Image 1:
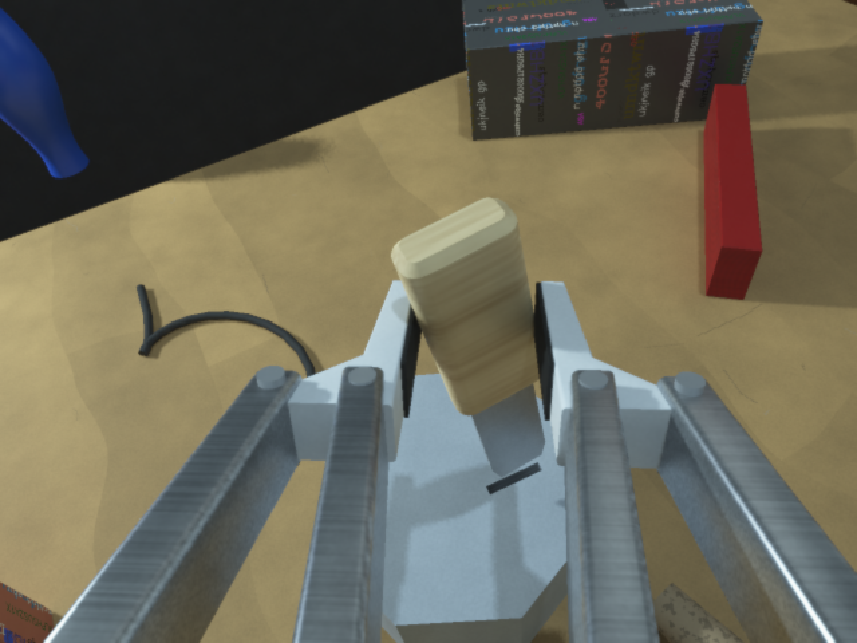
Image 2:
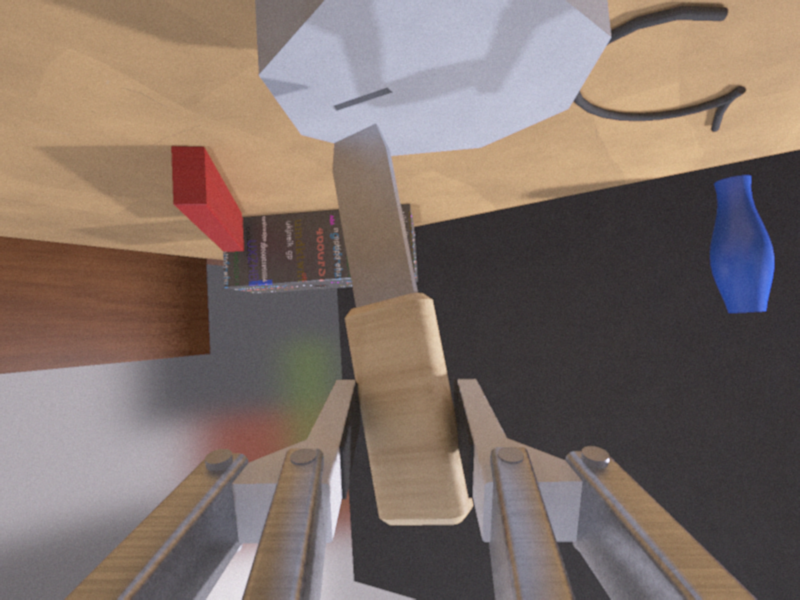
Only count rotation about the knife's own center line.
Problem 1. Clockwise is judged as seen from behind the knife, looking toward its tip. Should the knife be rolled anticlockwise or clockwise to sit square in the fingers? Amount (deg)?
28° clockwise

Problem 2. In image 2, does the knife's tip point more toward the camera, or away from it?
away

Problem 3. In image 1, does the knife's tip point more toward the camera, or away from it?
away
